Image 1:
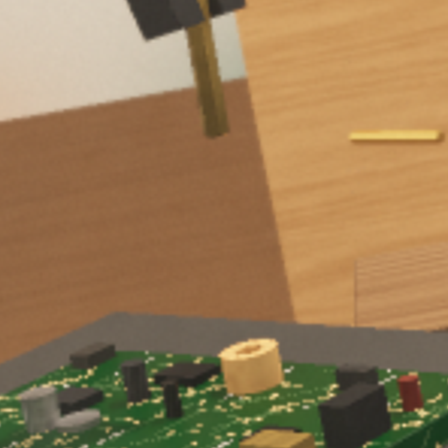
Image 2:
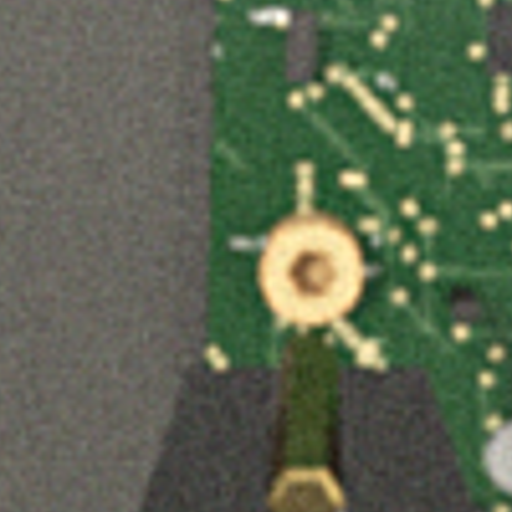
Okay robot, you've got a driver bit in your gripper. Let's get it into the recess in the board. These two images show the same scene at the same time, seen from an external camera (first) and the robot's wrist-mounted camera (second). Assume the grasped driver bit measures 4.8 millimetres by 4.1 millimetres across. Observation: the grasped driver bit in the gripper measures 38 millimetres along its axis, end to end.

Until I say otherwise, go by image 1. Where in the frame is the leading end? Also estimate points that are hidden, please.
(216, 134)
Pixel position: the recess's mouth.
(248, 349)
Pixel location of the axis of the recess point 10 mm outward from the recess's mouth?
(237, 297)
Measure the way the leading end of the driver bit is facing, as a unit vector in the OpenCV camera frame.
[0.11, 0.97, 0.23]
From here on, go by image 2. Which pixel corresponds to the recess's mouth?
(311, 274)
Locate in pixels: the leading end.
(310, 354)
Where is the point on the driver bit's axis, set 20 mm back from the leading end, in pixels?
(308, 422)
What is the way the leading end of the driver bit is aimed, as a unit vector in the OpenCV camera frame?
[0.01, 0.04, 1.00]
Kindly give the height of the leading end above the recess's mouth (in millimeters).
41
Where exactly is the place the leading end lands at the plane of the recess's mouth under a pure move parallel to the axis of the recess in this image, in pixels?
(311, 245)
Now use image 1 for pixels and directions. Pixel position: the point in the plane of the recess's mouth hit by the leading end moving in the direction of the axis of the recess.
(260, 350)
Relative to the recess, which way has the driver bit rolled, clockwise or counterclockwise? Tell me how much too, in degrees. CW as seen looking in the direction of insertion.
1° counterclockwise
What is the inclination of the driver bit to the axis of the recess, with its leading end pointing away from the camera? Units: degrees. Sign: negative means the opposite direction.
1
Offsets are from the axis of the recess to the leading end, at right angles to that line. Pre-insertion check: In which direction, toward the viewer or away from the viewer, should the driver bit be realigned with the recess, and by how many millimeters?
Away from the viewer, 2 mm
